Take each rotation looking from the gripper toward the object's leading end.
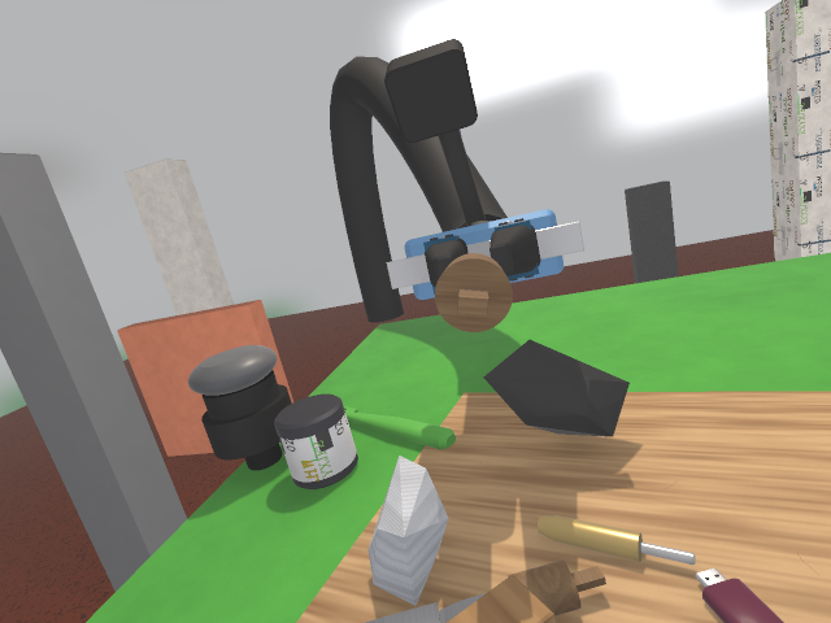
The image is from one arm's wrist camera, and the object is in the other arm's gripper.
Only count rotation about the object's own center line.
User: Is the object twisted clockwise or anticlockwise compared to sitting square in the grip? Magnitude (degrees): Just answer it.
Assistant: anticlockwise, 15°
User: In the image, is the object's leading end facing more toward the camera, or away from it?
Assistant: toward
